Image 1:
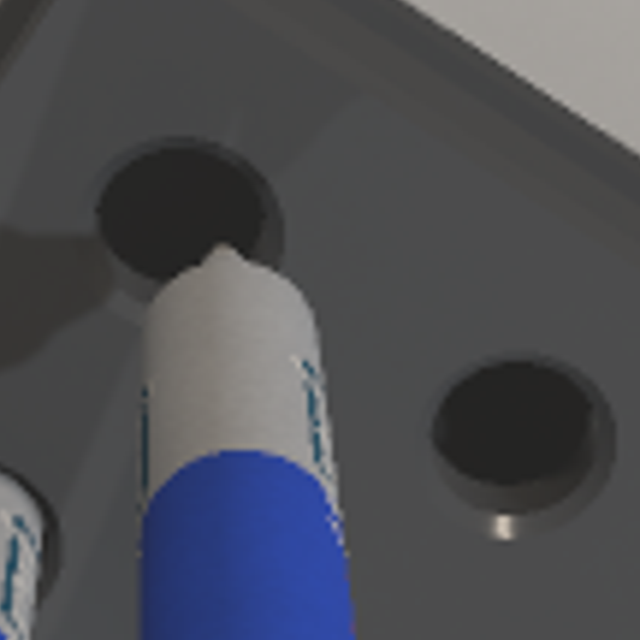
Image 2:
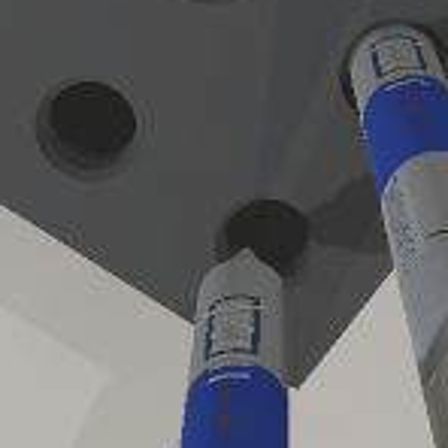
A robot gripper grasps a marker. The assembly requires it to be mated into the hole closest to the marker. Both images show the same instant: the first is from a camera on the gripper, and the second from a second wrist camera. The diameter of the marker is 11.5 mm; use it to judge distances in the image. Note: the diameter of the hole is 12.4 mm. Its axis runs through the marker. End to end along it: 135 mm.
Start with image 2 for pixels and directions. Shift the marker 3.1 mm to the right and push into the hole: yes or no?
Yes. It's already straight, so go ahead.
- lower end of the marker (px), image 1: [223, 253]
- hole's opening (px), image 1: [179, 236]
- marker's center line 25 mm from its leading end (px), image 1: [231, 392]
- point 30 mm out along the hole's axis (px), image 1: [172, 406]
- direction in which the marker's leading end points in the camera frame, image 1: [-0.04, -0.42, 0.91]
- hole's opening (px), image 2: [268, 244]
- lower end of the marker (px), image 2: [246, 251]
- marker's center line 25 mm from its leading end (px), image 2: [241, 326]
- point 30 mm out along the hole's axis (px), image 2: [271, 333]
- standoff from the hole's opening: 2.9 mm
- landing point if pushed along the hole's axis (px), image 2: [246, 243]
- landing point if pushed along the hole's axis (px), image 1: [223, 238]
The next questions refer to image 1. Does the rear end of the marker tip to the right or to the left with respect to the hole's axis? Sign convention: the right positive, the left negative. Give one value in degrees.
1
